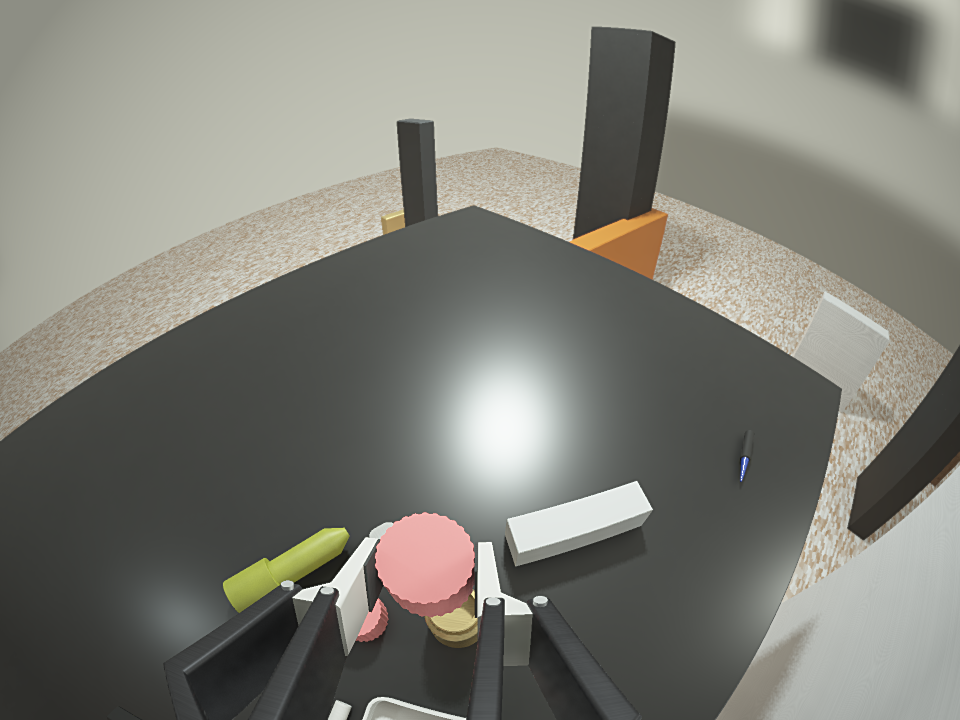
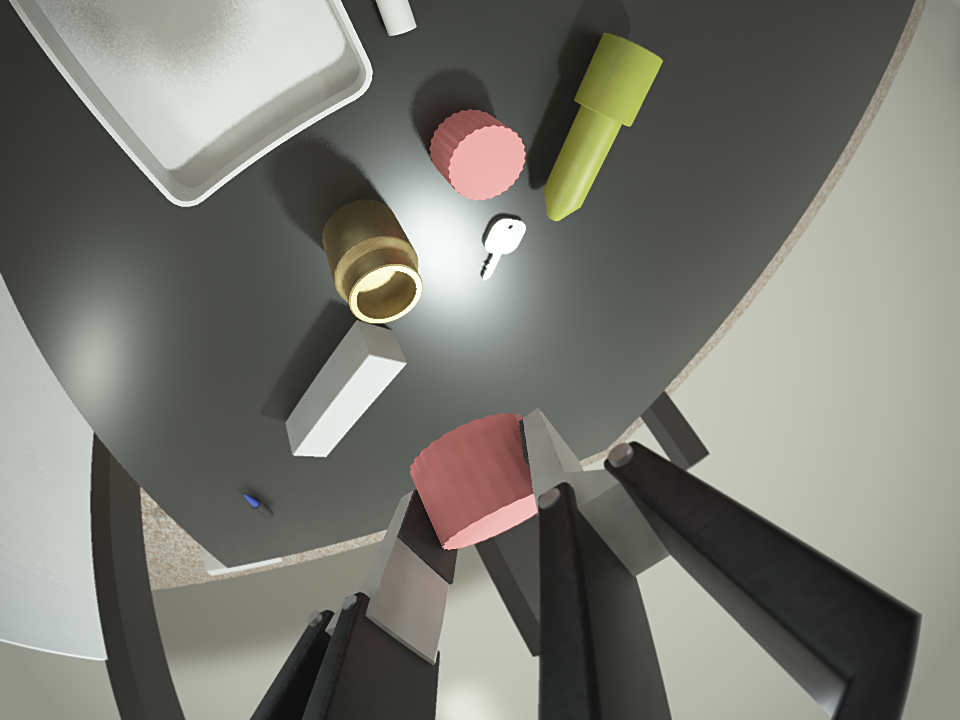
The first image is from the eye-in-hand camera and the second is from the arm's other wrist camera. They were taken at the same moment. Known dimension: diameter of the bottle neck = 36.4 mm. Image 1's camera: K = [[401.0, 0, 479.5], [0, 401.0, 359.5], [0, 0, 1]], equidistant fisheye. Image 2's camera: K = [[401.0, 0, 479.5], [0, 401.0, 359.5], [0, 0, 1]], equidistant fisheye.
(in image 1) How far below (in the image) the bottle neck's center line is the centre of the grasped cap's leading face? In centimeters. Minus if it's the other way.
0.51

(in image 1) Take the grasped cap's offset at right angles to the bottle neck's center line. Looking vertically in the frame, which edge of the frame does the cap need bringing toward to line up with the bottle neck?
The top edge

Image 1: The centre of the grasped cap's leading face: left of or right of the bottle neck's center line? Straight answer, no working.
Left

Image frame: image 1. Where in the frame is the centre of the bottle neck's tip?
(453, 606)

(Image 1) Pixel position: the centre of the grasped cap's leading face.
(431, 575)

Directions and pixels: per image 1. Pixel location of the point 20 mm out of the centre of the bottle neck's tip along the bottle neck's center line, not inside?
(452, 599)

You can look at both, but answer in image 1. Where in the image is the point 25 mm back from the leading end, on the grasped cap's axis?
(424, 557)

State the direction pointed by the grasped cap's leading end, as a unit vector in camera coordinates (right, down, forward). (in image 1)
[0.00, 0.75, 0.66]

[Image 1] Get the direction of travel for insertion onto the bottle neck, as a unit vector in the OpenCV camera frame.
[0.00, 0.75, 0.66]

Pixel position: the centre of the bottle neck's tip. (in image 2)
(386, 296)

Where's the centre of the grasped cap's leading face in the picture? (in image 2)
(469, 450)

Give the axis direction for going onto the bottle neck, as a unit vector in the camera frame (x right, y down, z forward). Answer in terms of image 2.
[-0.43, -0.74, 0.52]

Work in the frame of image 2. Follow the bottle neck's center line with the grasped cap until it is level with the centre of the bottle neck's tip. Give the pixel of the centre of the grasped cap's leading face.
(389, 283)

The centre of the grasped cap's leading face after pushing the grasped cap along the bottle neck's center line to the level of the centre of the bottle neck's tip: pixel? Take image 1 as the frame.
(445, 613)

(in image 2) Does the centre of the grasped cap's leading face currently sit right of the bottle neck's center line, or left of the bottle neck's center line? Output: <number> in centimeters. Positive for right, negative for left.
0.35
